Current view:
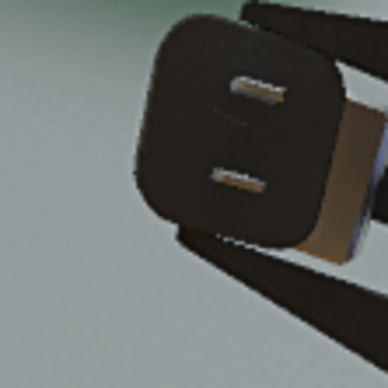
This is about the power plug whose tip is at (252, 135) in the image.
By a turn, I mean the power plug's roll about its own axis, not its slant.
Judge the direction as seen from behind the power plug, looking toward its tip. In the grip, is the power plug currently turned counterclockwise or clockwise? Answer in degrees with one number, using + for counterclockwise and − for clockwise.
-4.4
